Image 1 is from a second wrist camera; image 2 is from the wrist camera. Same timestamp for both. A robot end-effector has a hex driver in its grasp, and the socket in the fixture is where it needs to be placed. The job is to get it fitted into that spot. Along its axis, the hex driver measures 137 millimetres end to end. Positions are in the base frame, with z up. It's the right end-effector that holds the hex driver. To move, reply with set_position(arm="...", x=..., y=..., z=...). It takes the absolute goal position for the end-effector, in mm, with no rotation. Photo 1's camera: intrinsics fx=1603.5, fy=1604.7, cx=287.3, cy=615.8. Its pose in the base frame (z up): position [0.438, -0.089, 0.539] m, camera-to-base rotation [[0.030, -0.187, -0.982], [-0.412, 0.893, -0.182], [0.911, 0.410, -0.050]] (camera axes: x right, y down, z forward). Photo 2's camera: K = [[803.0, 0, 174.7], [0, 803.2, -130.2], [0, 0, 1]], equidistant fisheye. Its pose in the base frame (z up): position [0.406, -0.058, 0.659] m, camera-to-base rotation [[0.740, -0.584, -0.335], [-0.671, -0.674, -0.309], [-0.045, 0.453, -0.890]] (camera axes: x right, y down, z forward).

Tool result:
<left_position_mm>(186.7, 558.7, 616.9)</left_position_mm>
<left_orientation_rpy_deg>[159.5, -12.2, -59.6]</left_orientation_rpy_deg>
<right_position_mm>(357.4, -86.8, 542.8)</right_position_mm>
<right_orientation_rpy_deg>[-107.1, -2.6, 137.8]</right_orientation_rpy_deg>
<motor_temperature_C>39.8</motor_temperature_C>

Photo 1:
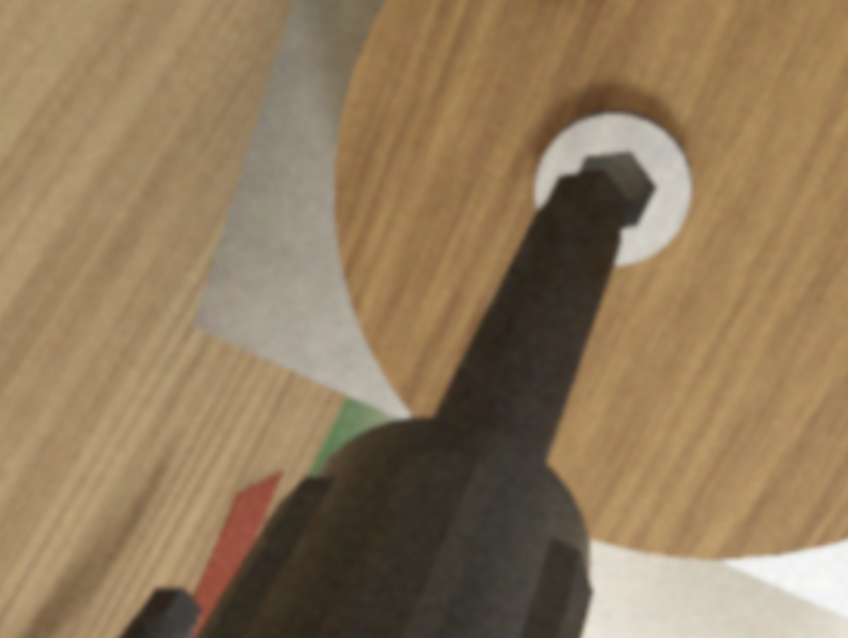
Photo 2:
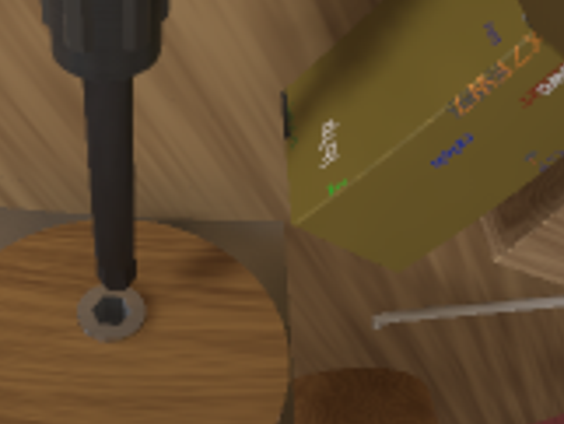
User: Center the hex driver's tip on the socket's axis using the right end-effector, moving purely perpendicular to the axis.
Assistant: set_position(arm="right", x=356.1, y=-85.6, z=544.8)
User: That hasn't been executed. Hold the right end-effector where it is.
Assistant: set_position(arm="right", x=357.4, y=-86.8, z=542.8)
